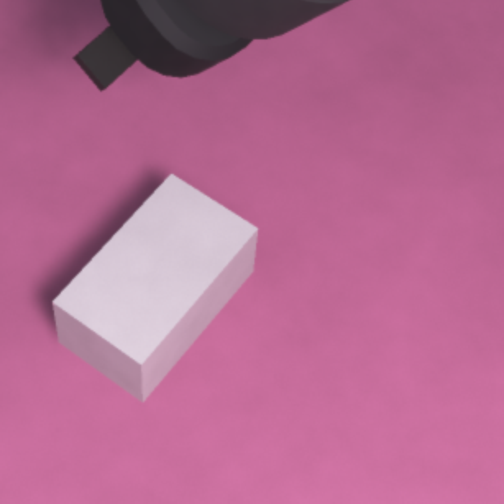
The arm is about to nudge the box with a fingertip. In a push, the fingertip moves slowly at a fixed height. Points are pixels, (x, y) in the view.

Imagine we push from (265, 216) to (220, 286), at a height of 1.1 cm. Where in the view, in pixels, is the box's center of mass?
(157, 286)

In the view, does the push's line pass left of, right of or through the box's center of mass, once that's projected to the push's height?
Right of it

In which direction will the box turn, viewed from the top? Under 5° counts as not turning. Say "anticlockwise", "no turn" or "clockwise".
clockwise
